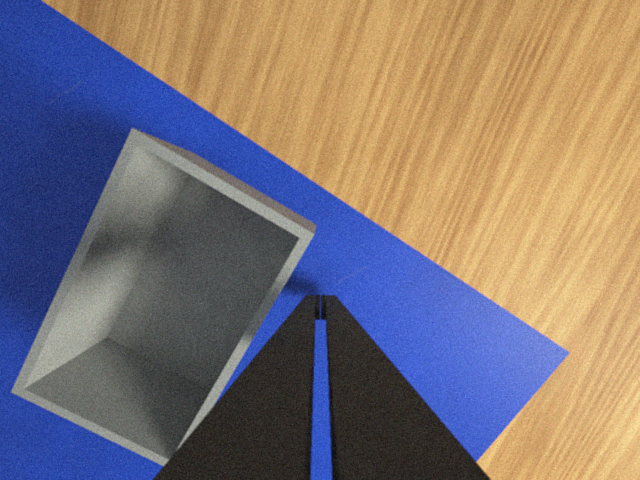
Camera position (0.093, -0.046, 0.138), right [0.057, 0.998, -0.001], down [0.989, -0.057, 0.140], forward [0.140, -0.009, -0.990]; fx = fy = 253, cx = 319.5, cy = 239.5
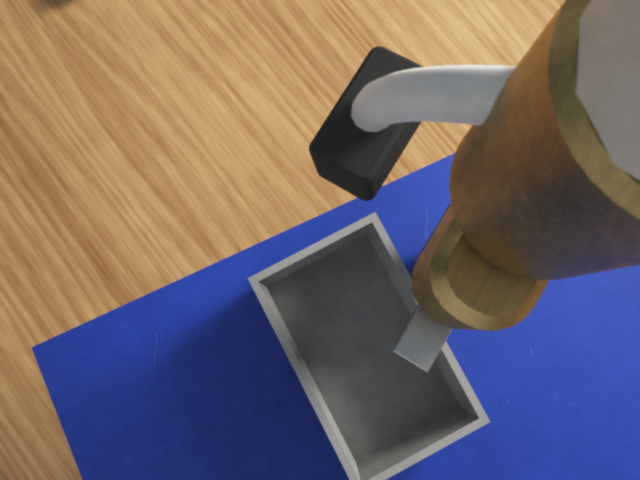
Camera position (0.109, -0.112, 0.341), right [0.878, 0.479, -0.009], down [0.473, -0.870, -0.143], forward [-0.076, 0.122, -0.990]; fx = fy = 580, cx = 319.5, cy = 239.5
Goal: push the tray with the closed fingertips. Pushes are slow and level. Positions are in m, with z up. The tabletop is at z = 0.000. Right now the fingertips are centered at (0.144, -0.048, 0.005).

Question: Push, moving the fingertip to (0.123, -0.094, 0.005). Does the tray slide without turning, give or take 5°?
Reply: No

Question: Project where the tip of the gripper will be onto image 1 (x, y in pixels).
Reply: (234, 266)

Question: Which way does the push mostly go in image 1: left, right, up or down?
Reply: left

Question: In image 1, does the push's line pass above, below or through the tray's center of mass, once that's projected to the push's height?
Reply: Above it

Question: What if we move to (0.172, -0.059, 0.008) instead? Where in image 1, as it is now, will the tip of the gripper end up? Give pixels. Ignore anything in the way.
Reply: (303, 350)

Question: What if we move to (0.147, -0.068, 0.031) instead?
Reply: (277, 328)
